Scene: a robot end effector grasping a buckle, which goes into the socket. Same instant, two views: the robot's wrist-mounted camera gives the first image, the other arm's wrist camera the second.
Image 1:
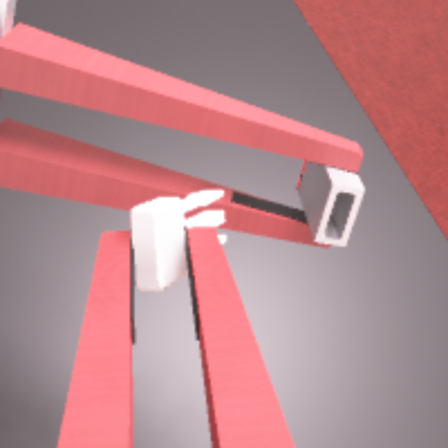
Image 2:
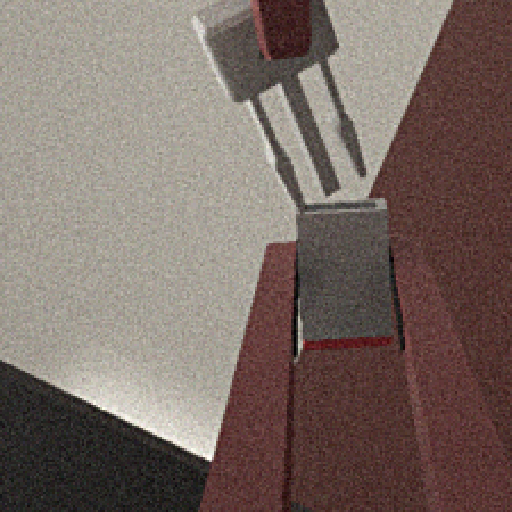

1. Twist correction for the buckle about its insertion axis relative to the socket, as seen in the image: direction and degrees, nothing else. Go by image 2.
clockwise 21.1°

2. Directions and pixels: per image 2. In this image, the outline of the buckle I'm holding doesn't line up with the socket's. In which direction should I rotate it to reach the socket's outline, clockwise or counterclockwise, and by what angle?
Clockwise, 21.1°.

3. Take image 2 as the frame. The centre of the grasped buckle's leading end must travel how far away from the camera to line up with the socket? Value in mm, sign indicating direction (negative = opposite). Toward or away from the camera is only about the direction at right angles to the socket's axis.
43

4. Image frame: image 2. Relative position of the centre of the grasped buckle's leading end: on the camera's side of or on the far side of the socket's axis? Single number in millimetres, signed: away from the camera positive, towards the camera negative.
-43

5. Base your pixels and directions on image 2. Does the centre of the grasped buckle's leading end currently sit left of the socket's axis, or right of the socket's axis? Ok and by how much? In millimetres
3 mm left

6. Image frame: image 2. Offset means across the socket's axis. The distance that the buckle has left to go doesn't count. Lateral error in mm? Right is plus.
-3 mm

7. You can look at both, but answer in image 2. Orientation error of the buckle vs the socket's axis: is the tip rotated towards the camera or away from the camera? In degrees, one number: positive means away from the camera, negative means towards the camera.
32.6

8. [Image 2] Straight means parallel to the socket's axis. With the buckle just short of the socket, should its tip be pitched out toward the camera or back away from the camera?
Out toward the camera

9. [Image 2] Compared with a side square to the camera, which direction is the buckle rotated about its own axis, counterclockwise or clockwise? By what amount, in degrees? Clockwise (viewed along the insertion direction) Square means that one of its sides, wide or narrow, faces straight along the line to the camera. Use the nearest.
11.1° counterclockwise

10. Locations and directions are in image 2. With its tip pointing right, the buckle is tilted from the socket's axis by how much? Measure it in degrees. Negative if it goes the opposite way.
13.3

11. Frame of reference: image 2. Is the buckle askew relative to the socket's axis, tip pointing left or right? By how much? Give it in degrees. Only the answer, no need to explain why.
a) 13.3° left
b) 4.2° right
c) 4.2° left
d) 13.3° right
d
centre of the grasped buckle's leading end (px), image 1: (216, 215)
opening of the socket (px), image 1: (339, 216)
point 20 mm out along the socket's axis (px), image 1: (354, 253)
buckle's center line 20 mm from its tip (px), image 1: (188, 229)
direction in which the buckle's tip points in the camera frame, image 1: [0.43, 0.01, 0.91]
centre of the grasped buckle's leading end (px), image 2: (328, 186)
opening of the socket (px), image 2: (341, 206)
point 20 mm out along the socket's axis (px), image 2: (337, 125)
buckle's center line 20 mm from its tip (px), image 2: (298, 111)
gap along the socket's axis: 15 mm
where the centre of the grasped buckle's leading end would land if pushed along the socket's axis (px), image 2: (332, 265)
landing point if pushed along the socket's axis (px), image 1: (212, 188)

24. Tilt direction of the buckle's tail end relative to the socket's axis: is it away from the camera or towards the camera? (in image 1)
towards
